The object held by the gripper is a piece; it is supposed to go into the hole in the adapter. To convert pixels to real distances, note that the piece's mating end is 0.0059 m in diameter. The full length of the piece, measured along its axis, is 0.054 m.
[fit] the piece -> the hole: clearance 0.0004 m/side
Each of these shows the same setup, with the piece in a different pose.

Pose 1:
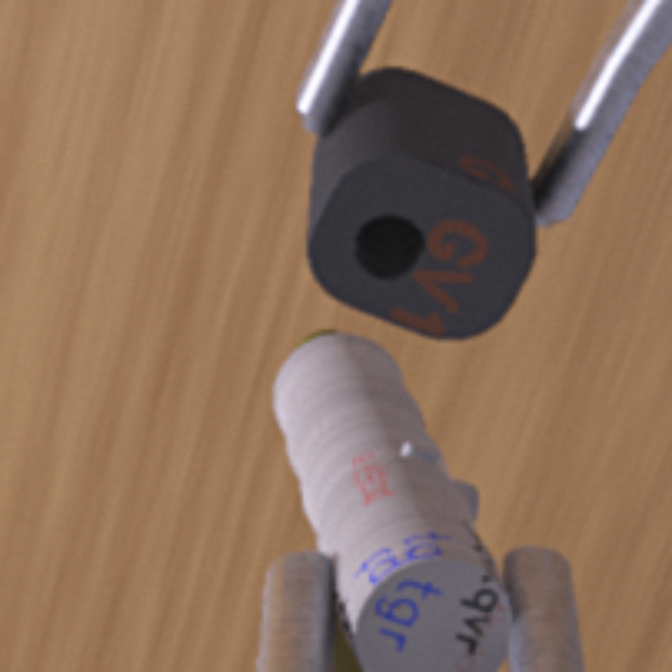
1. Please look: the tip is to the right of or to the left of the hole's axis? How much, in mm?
5.3 mm left

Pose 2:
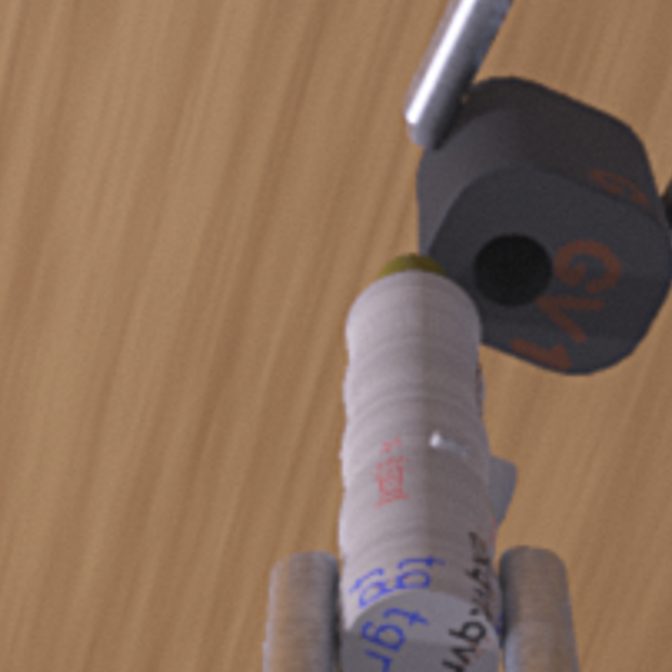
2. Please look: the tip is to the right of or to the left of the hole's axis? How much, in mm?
8.3 mm left

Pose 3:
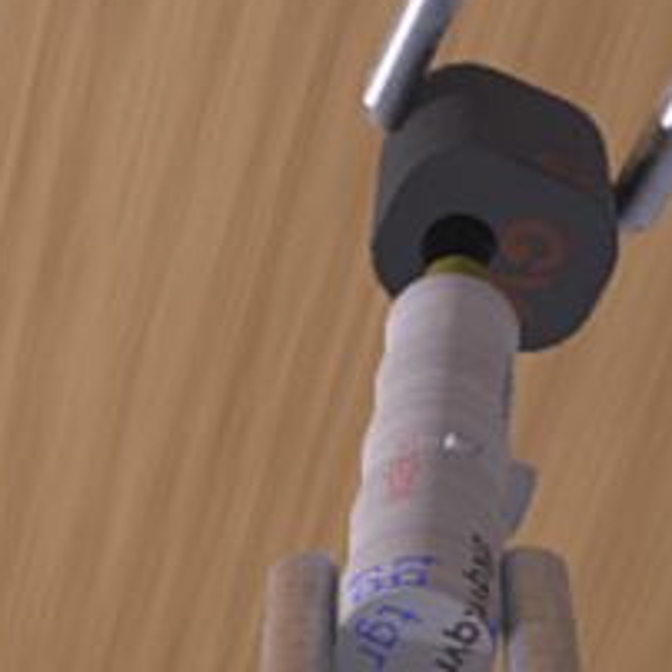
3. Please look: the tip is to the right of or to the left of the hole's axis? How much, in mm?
0.1 mm left

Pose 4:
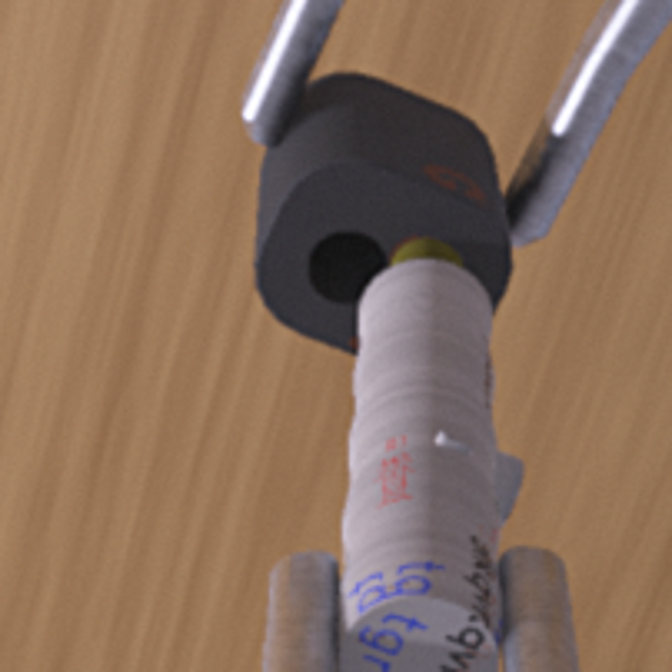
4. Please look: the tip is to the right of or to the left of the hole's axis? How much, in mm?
6.5 mm right

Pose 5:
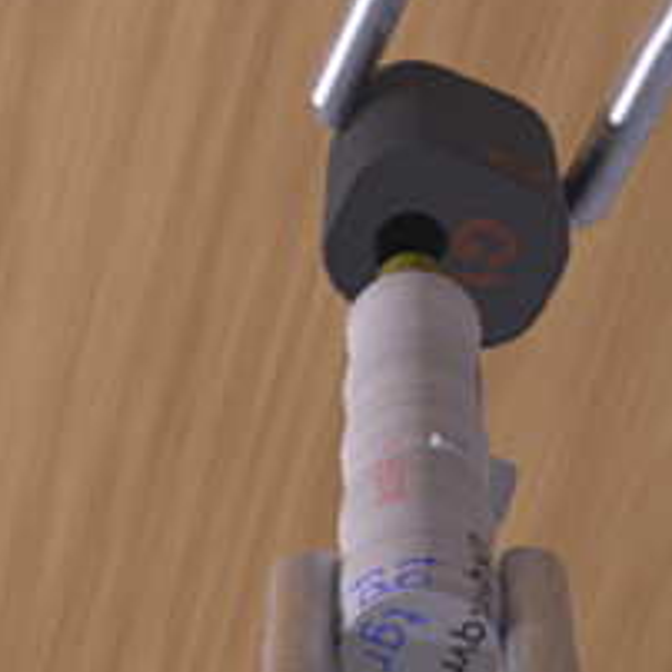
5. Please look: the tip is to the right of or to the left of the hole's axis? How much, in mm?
0.0 mm

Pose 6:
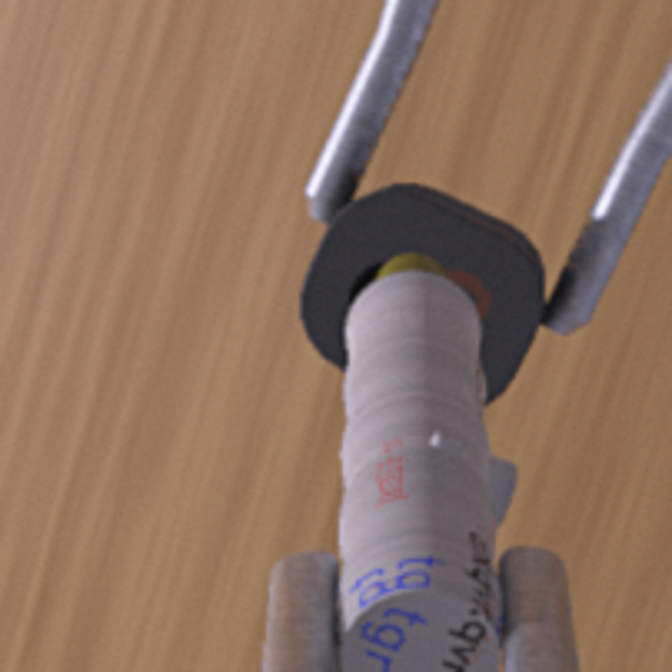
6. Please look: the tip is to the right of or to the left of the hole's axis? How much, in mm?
2.9 mm right

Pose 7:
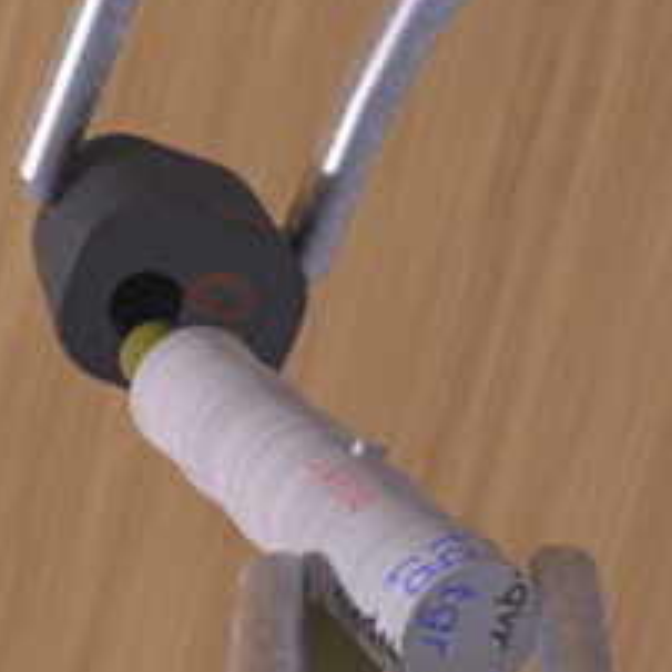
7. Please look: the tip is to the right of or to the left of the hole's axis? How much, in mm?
1.0 mm left

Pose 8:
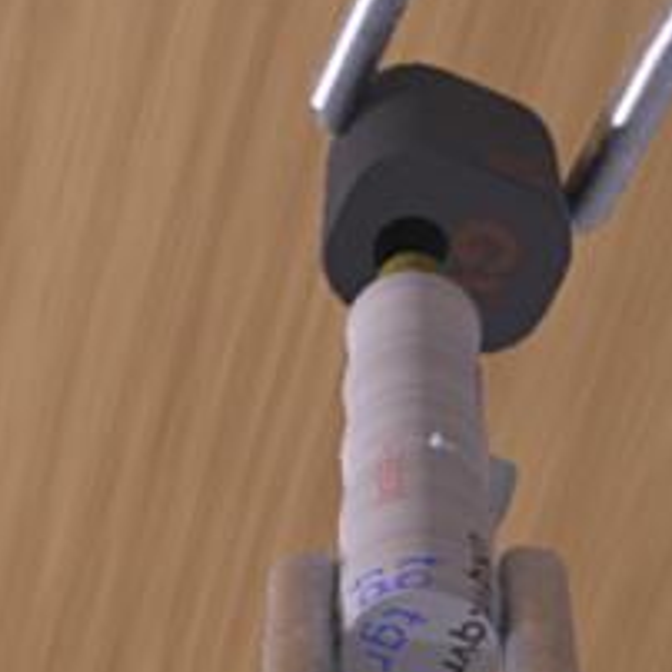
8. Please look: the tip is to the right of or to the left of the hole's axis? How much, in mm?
0.0 mm
